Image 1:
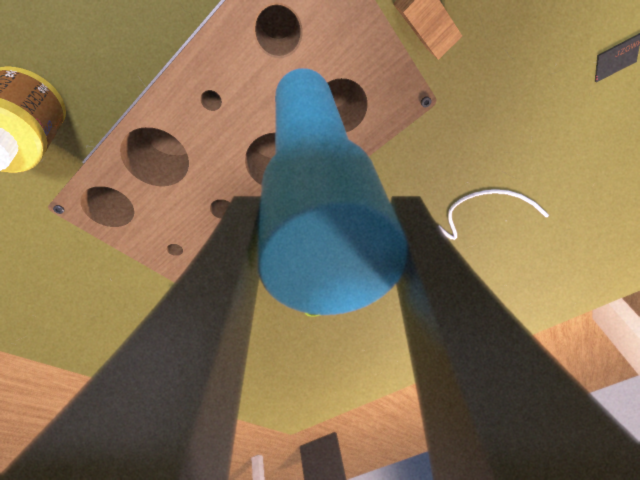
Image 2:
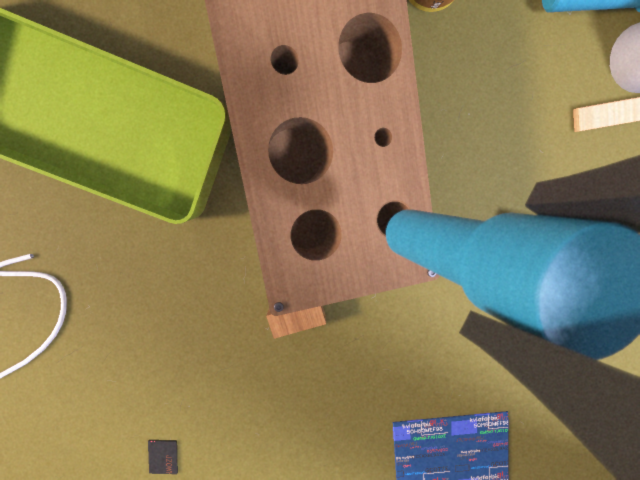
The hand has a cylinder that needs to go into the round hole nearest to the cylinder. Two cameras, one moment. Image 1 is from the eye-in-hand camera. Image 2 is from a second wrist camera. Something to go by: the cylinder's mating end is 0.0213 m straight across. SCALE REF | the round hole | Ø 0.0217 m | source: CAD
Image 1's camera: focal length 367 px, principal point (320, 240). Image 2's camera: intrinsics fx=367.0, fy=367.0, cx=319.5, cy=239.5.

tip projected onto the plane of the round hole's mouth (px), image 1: (296, 60)
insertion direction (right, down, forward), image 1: [-0.10, -0.63, 0.77]
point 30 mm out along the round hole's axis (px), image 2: (415, 224)
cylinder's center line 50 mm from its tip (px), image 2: (468, 252)
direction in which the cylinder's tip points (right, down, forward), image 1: [-0.10, -0.63, 0.77]

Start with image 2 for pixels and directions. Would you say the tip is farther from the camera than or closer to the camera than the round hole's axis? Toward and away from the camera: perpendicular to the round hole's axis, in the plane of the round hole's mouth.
closer

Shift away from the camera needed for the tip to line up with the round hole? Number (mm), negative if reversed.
14
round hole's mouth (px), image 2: (394, 219)
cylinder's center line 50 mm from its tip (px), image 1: (313, 154)
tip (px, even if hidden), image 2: (406, 232)
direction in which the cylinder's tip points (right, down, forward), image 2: [-0.16, -0.15, 0.98]
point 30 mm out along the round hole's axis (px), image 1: (278, 45)
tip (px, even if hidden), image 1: (302, 96)
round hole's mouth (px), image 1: (278, 31)
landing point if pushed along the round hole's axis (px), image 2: (370, 221)
